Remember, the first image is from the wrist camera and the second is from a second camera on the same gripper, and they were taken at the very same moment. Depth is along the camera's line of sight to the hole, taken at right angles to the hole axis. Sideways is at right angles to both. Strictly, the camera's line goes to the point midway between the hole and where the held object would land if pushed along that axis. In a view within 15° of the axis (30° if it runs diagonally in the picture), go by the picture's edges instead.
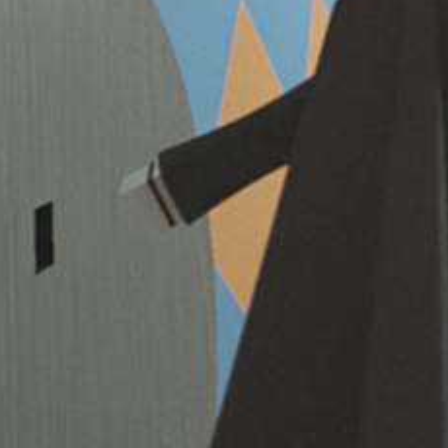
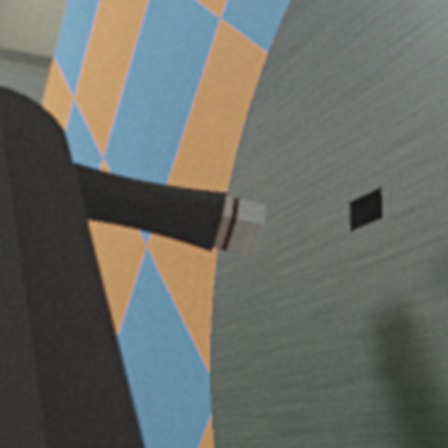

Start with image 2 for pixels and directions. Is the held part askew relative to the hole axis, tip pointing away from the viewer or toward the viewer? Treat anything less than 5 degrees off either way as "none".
toward

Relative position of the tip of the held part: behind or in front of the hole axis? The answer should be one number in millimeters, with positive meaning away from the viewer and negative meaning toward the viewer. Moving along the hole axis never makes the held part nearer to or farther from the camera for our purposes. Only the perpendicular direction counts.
1

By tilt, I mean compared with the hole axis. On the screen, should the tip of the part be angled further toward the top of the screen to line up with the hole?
Yes

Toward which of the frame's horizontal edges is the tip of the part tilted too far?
Toward the bottom edge

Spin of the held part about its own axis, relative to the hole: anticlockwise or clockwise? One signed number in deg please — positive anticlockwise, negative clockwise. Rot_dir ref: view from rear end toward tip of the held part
24.4

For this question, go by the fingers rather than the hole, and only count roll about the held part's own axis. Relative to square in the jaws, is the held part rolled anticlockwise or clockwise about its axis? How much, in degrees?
11.2 degrees clockwise

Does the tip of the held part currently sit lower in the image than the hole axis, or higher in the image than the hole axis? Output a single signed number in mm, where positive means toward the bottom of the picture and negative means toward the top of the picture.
5
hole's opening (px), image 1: (44,236)
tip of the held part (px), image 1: (132,210)
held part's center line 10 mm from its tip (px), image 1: (218,164)
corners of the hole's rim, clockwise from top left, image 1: (33,209), (52,199), (54,264), (35,276)
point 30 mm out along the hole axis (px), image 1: (299,200)
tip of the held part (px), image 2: (259,231)
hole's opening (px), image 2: (365,209)
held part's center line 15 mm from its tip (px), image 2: (136,204)
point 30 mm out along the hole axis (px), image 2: (131,168)
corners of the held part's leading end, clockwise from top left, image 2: (266,204), (264,224), (252,257), (254,237)
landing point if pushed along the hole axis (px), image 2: (355,247)
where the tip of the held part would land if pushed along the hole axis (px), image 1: (22,225)

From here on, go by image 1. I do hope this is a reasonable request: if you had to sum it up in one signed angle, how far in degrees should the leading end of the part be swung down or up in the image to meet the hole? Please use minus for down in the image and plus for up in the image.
+18.7°

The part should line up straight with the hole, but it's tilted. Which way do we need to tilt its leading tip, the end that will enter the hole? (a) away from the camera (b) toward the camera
a

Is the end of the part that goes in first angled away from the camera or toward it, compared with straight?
toward

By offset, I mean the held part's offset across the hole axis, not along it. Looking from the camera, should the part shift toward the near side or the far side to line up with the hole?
Far side
